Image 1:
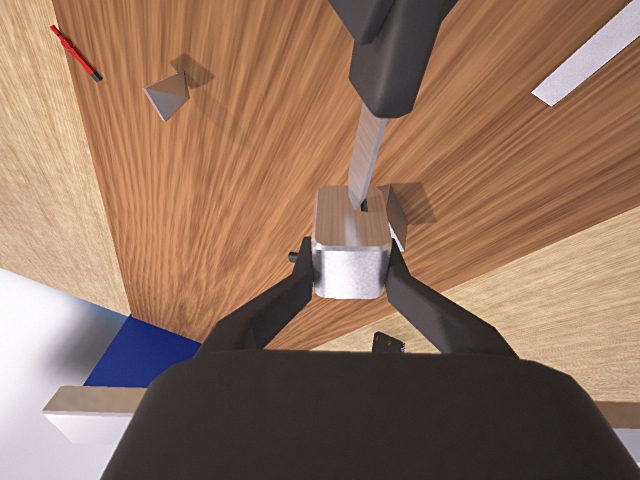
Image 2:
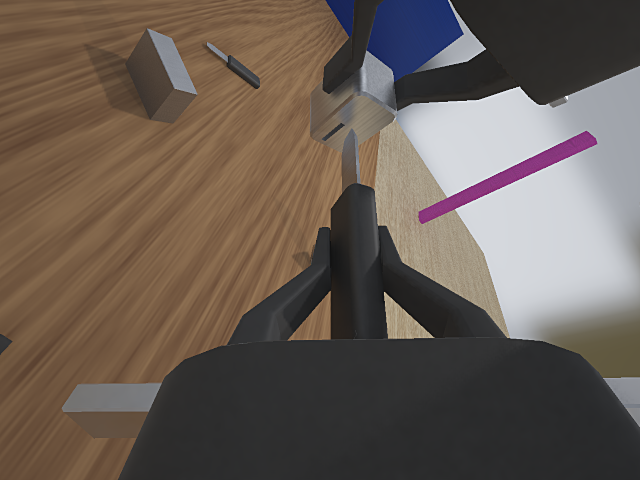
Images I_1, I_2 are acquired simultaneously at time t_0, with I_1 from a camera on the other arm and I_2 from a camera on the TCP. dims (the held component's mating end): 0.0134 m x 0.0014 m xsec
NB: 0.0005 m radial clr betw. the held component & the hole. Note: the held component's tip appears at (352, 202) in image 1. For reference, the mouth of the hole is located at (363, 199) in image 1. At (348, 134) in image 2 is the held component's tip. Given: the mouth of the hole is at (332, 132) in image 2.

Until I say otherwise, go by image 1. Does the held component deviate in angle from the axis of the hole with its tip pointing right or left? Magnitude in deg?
Left, 8°

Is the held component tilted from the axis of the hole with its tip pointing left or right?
Left

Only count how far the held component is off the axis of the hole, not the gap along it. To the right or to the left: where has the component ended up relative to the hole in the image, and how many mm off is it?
To the left, 3.7 mm

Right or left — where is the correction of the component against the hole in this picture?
Right

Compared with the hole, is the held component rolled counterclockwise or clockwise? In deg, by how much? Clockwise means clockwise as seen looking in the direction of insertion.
Counterclockwise, 16°

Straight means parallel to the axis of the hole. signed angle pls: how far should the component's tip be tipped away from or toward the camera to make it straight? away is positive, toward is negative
-7°

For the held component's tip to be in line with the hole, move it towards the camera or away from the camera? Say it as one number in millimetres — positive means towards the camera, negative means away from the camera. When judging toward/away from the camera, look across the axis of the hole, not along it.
-6.2

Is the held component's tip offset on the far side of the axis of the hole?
No

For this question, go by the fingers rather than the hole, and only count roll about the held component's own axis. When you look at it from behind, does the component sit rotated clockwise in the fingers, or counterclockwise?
clockwise

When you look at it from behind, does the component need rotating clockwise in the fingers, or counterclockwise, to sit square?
counterclockwise

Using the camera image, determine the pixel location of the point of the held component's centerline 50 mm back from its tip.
(392, 32)

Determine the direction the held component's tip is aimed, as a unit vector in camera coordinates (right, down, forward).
[-0.11, 0.65, 0.75]

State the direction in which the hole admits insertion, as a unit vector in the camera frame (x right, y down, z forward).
[0.01, 0.75, 0.66]

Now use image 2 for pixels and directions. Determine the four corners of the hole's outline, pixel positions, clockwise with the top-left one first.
(321, 139), (341, 122), (345, 125), (325, 141)

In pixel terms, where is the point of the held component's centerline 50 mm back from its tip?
(352, 230)

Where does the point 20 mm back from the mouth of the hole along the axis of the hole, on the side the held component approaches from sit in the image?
(333, 170)

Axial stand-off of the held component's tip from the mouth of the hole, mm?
2.8 mm

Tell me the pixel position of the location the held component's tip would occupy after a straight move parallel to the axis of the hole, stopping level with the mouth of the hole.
(348, 129)

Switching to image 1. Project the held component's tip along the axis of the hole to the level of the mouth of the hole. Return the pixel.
(351, 209)

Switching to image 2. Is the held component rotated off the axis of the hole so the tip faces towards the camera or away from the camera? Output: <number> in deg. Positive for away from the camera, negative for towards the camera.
+10

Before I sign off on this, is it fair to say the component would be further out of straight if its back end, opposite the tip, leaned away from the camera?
No
